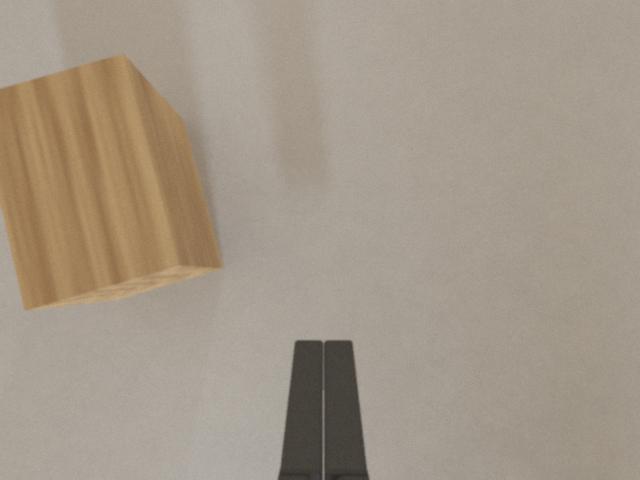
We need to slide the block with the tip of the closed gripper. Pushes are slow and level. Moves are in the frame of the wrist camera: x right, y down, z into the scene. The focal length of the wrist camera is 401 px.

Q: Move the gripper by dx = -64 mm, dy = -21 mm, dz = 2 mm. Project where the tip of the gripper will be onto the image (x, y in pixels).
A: [89, 274]

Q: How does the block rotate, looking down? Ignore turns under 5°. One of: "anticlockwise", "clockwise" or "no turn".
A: clockwise
